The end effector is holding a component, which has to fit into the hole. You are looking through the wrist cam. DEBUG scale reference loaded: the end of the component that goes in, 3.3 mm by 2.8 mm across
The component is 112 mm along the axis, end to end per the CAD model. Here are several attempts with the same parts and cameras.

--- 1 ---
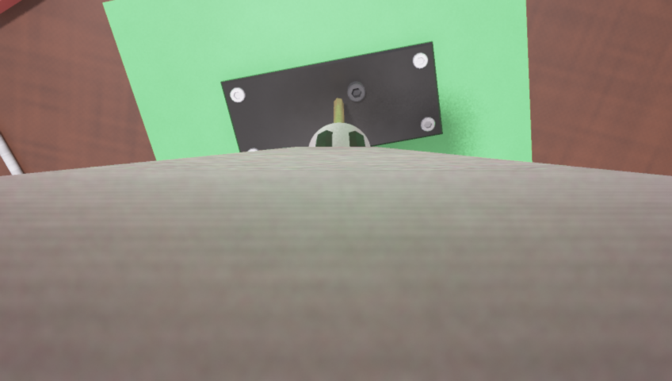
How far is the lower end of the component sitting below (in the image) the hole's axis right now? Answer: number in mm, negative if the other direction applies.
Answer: 1

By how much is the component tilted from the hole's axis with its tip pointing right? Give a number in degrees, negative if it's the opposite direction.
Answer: -0.1

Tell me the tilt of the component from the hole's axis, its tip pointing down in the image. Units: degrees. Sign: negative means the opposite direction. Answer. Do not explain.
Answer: -0.4

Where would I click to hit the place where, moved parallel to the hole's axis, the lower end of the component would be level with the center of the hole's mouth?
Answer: (338, 95)

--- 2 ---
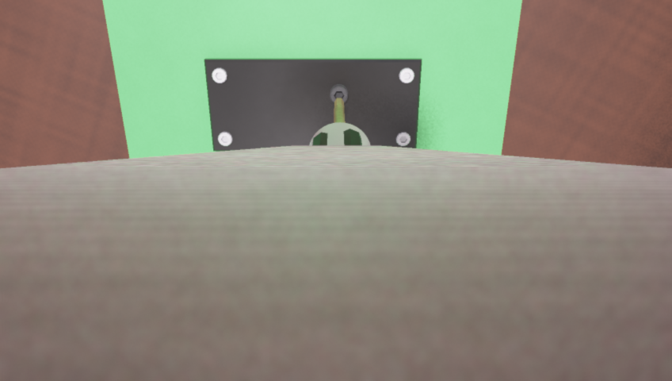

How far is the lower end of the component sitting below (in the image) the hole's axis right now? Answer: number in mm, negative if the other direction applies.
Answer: 0

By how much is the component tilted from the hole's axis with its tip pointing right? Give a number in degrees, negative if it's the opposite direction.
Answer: 0.1

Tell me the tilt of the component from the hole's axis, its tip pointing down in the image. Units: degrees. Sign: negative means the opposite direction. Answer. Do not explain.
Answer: -0.1

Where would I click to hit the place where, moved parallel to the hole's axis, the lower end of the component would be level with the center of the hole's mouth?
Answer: (339, 95)

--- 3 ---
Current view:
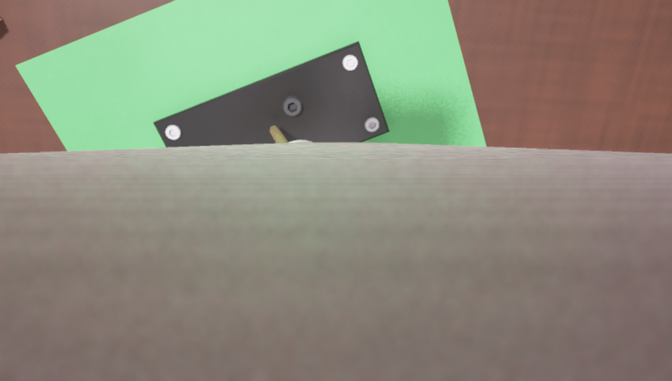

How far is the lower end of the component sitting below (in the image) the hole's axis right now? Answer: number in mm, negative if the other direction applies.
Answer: 6

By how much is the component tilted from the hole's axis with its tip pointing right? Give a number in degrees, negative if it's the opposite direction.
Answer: -8.6

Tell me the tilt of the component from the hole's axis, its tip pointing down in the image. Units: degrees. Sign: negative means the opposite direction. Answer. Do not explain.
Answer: 3.3

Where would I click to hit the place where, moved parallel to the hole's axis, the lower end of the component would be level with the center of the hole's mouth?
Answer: (274, 125)

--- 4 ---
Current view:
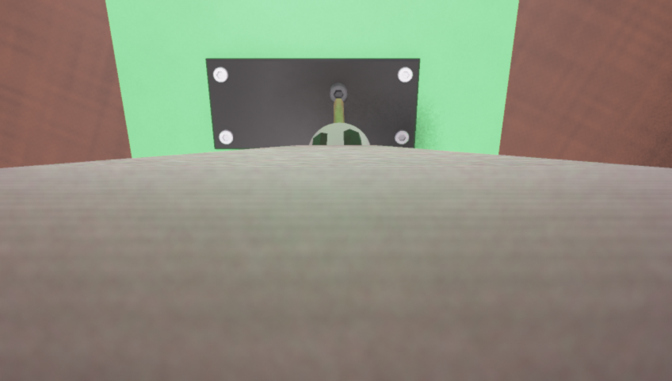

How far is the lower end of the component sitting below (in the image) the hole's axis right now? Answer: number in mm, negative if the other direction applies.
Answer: 0

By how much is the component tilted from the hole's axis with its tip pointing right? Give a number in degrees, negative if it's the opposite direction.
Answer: 0.0

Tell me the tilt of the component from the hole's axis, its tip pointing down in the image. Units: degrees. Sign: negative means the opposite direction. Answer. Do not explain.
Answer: 0.0

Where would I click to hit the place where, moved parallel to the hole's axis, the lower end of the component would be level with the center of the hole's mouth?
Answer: (338, 94)

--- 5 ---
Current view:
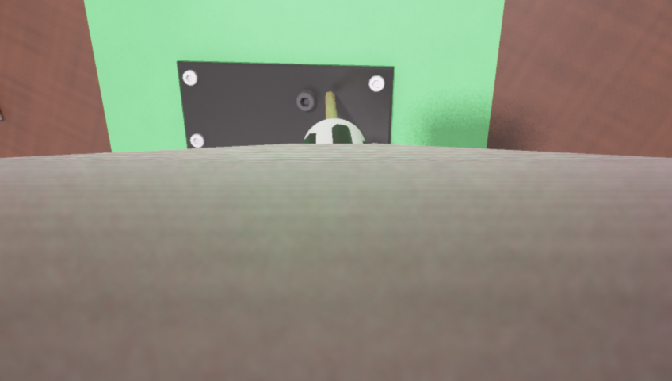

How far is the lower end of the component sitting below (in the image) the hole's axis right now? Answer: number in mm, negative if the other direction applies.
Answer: -3

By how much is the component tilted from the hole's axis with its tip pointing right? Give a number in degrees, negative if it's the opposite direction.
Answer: -10.8

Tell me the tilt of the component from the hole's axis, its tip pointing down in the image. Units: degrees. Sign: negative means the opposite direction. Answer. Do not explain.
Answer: -1.3

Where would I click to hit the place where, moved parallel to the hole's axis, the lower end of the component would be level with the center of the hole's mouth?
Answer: (330, 94)

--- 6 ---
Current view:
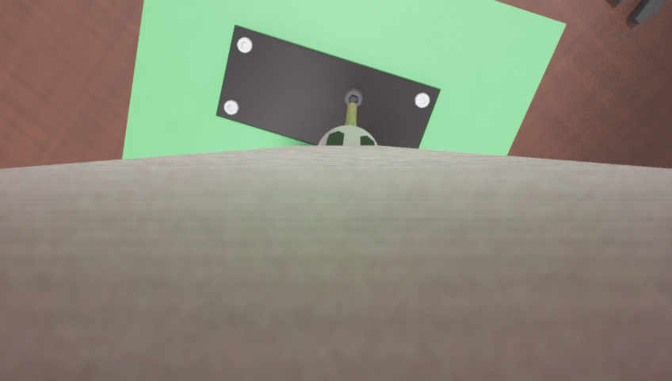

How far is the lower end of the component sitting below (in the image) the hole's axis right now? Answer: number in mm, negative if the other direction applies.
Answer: 0

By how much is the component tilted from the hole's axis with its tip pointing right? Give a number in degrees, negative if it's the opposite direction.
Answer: -0.3

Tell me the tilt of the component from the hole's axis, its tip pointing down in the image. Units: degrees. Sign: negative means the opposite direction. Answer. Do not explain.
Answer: -0.1

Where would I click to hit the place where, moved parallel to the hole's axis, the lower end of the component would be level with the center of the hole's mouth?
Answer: (353, 99)

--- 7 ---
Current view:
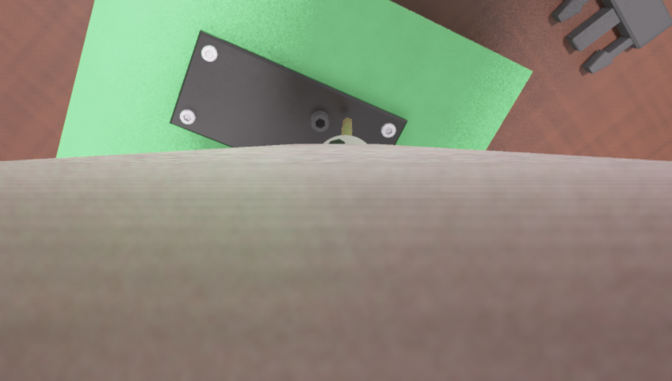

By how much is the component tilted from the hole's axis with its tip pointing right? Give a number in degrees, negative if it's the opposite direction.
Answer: 4.1

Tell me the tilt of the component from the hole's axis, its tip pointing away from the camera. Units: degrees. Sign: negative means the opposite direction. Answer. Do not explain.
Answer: 6.4

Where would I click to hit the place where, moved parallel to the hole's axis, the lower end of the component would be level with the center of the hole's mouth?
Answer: (347, 119)
